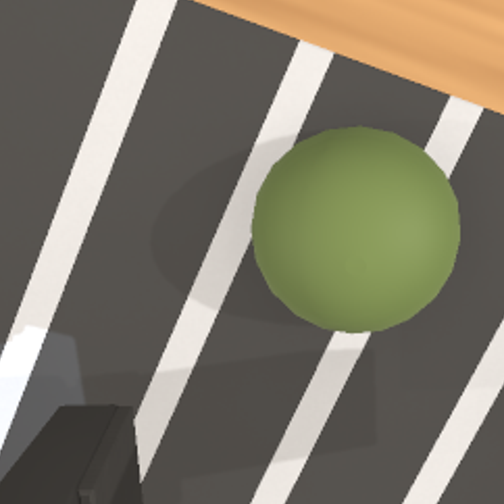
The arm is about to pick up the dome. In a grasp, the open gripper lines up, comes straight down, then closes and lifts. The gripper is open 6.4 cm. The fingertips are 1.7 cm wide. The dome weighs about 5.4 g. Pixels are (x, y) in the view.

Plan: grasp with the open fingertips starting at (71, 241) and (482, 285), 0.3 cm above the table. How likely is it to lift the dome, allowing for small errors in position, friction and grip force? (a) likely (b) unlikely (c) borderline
a
